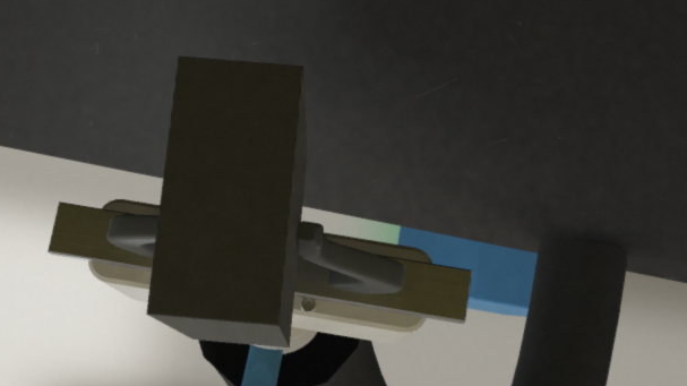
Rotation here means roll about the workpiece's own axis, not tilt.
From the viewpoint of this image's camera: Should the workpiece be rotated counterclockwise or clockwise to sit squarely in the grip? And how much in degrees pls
clockwise, 5°
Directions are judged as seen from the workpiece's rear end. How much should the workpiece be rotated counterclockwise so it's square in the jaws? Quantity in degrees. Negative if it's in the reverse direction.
5
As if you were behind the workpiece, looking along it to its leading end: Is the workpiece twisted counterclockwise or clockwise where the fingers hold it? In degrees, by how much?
clockwise, 5°
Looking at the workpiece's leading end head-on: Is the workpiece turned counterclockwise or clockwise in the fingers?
counterclockwise
